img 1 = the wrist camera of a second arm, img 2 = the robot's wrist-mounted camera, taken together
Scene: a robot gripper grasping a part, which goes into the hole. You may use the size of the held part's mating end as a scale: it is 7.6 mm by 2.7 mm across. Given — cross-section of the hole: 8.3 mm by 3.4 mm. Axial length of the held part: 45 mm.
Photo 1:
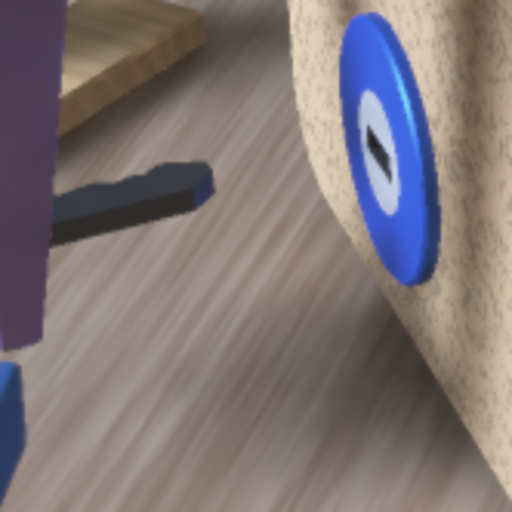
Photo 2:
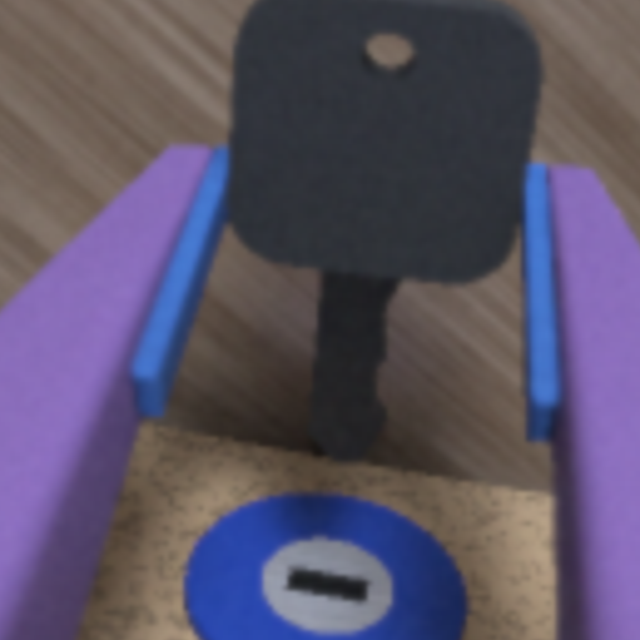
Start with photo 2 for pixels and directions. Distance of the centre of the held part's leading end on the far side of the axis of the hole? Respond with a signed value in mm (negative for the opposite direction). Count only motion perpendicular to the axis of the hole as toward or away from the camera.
-1

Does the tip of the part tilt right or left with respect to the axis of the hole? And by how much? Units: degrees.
right, 3°

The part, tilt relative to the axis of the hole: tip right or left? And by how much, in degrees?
right, 3°

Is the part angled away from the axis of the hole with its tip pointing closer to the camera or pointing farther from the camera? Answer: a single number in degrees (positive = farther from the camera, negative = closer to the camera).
-2

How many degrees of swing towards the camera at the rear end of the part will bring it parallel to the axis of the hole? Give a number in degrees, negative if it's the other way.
+2
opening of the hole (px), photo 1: (379,152)
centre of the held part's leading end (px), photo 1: (210,176)
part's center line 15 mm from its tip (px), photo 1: (74,211)
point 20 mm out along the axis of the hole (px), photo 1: (199,187)
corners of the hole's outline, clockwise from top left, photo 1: (367,121), (390,157), (392,184), (368,149)
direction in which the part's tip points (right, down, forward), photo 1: [0.93, -0.28, 0.24]
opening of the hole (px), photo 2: (327,585)
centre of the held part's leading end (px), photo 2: (348,454)
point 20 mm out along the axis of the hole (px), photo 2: (351,436)
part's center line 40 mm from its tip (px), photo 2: (390,47)
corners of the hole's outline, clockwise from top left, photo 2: (290,566), (369,580), (365,603), (285,589)
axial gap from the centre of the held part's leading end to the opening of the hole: 19 mm
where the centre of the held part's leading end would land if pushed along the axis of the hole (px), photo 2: (326,592)
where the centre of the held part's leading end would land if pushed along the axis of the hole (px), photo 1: (379,144)

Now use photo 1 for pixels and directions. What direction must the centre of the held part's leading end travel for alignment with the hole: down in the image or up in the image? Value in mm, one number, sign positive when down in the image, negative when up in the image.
+1
